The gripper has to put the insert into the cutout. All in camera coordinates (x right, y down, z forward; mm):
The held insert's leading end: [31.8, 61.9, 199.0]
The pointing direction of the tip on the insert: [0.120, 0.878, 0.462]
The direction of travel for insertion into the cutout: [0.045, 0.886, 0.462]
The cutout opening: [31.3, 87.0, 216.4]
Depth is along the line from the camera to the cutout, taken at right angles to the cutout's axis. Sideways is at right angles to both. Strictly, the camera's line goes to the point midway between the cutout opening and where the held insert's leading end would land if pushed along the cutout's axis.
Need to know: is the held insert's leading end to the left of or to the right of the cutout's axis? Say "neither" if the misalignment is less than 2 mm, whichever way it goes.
right
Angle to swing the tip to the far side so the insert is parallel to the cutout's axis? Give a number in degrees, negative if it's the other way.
-0.9
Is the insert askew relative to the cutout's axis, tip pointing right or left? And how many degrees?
right, 4.2°
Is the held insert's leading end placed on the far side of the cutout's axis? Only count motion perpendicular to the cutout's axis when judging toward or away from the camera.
no
